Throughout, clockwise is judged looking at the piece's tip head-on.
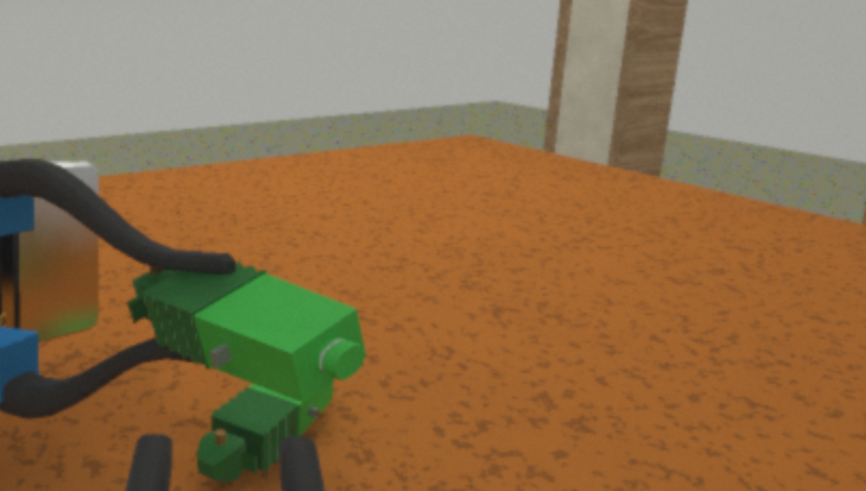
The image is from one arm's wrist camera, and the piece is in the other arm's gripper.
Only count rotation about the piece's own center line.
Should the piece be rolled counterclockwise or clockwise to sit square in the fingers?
clockwise
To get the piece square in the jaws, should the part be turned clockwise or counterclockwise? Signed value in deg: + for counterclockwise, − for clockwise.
-19
